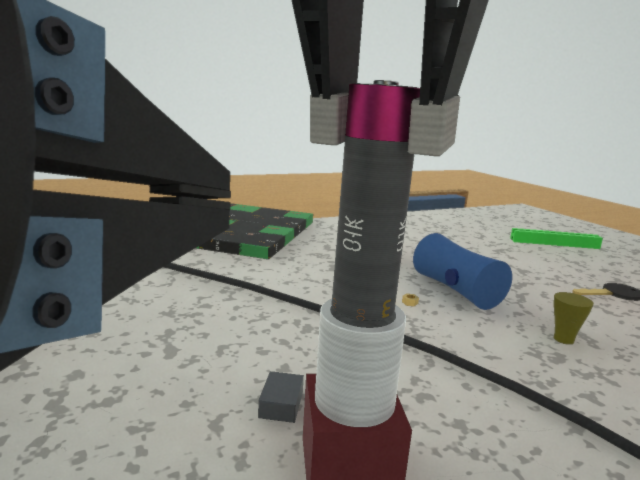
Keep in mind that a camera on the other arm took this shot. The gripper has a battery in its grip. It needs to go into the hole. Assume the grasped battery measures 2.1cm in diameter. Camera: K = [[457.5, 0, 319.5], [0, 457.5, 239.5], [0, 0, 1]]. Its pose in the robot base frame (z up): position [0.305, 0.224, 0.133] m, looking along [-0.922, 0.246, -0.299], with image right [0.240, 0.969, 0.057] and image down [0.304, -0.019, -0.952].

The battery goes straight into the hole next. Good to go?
Yes. It's lined up and straight, so guide it straight in.

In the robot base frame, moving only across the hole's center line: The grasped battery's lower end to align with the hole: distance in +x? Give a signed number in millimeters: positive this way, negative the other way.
0

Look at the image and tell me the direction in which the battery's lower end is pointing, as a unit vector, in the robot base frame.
[0.00, -0.01, -1.00]

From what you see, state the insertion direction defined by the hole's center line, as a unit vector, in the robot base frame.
[0.00, 0.00, -1.00]

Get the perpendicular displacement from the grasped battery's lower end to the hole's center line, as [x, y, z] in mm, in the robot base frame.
[0.3, 0.1, 0.0]

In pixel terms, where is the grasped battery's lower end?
x=362, y=307

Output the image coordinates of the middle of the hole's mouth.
x=363, y=311

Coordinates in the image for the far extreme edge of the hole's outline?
x=364, y=298

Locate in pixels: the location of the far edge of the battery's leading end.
x=364, y=294

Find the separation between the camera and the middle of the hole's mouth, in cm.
15.5 cm

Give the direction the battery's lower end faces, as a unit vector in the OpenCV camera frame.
[-0.07, 0.95, 0.30]

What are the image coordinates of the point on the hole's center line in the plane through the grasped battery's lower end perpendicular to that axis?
x=363, y=307

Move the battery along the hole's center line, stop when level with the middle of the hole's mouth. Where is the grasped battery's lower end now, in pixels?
x=362, y=311

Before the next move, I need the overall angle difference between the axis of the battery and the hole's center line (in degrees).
1 deg
